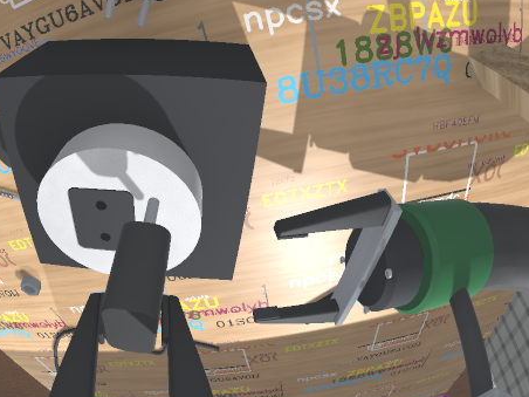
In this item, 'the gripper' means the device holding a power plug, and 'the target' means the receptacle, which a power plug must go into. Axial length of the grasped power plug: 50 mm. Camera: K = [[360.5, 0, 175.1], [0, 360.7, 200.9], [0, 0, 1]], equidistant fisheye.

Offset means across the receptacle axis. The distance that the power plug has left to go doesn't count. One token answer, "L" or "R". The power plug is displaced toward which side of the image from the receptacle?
R
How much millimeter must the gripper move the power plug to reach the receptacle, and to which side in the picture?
19.7 mm to the left
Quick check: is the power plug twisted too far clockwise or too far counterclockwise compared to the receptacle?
clockwise
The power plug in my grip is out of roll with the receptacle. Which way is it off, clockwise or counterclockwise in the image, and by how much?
Clockwise, by 4.8°.
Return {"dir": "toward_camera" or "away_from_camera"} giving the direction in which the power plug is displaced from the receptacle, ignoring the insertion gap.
{"dir": "toward_camera"}
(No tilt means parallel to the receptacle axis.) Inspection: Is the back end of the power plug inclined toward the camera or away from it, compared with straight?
The back end is inclined 8.4° away from the camera.
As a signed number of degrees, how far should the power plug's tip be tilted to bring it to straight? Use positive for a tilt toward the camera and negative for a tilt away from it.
-8.4°
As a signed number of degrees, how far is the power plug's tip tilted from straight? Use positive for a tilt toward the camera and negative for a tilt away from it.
+8.4°
